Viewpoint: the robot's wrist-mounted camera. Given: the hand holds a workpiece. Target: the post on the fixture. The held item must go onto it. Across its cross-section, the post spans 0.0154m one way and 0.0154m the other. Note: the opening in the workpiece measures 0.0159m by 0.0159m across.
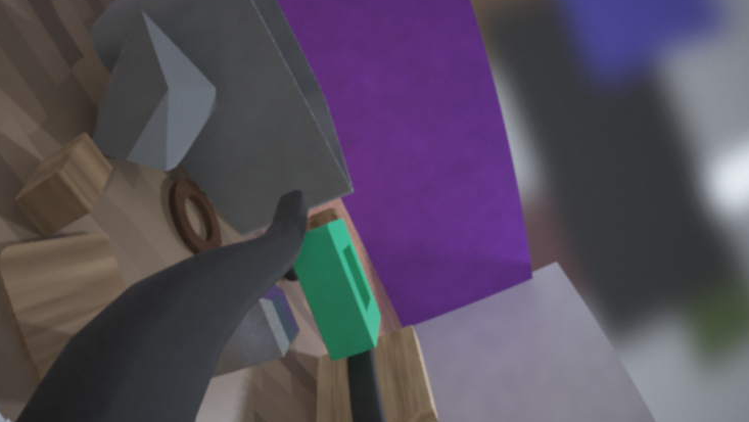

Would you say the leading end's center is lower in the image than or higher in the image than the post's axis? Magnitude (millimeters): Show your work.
Leading end at x=319, y=290, post at x=286, y=316
Gap along the axis ≈ 8.5 mm
Pushed straight on, it lands at x=289, y=301
Its miss has a component of 13.4 px up in the image
Scale that way ≈ 3.91 px/mm
Offset = 13.4 / 3.91 = 3.4 mm
Answer: higher, 3.4 mm

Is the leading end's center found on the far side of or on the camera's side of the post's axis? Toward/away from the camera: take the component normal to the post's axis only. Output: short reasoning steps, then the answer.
Leading end at x=319, y=290, post at x=286, y=316
Gap along the axis ≈ 8.5 mm
Pushed straight on, it lands at x=289, y=301
Its miss has a component of 7.8 px away from the camera
Scale that way ≈ 1.22 px/mm
Offset = 7.8 / 1.22 = 6.4 mm
Answer: far side

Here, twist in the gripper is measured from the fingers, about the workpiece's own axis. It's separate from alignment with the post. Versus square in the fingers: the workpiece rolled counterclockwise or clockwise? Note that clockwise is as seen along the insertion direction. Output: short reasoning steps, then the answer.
Across its leading end, its midline runs from x=297, y=235 to x=340, y=343
Square in the fingers, that would run from x=293, y=241 to x=341, y=333
So it's rolled about 22° clockwise
Answer: clockwise

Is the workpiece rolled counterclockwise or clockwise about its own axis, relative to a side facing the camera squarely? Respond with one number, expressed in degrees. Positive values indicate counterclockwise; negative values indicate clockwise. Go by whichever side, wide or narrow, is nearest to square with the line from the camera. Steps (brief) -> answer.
Across its leading end, its midline runs from x=297, y=235 to x=340, y=343
Square to the camera, that would run from x=299, y=235 to x=339, y=345
So it's rolled about 8° counterclockwise
Answer: 8
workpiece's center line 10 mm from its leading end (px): x=355, y=277
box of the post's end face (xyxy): [271, 290, 299, 344]
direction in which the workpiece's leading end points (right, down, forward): [-0.92, 0.36, 0.17]
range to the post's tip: 11.2 cm
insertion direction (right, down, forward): [-0.91, 0.36, 0.18]
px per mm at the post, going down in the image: 4.0
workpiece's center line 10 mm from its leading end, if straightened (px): x=355, y=277
